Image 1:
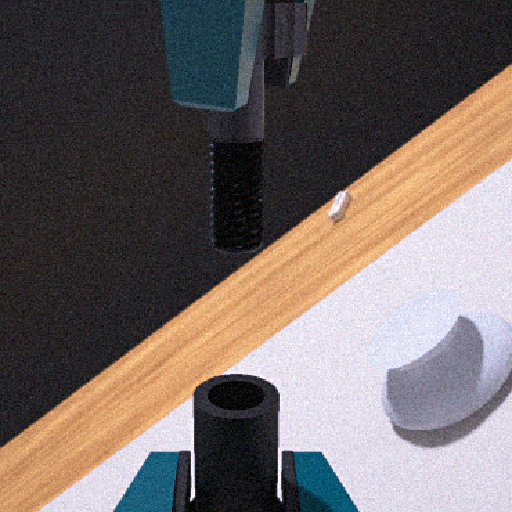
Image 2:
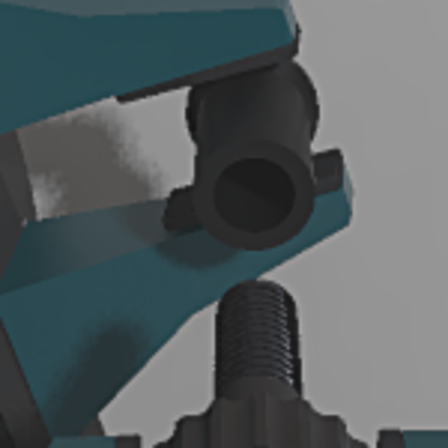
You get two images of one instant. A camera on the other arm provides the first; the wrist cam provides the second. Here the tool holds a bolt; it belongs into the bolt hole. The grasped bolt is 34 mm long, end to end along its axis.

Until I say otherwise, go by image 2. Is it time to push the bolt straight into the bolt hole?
Yes. It's lined up and straight, so push it straight in.
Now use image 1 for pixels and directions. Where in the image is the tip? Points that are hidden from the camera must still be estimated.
(236, 245)
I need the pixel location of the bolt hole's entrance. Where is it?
(236, 394)
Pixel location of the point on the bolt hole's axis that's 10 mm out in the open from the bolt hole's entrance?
(236, 336)
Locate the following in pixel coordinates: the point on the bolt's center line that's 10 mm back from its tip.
(236, 179)
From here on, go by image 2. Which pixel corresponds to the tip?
(256, 314)
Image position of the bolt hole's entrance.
(254, 195)
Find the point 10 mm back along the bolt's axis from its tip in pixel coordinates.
(257, 373)
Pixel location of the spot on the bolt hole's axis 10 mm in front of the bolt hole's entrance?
(255, 239)
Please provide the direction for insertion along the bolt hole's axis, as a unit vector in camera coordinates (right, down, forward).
[0.00, -0.27, 0.96]
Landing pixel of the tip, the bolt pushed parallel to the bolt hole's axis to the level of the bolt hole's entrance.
(254, 195)
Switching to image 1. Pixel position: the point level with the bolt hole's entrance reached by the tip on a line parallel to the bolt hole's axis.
(236, 394)
